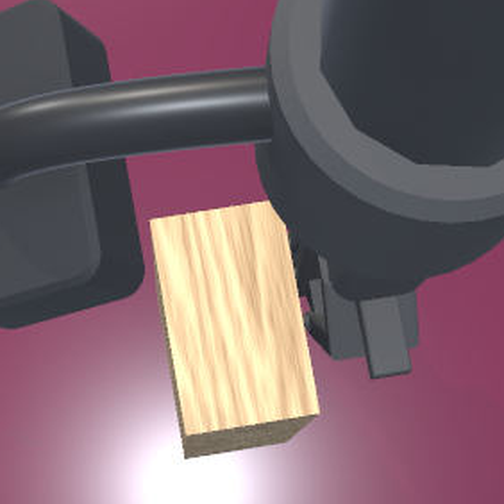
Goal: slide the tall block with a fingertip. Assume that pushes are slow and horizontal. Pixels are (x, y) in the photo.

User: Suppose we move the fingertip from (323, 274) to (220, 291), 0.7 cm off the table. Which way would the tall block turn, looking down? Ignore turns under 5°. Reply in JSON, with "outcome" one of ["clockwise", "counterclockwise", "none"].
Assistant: {"outcome": "counterclockwise"}

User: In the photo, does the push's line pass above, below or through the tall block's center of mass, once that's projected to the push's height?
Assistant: Above it

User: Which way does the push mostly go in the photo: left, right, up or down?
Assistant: left
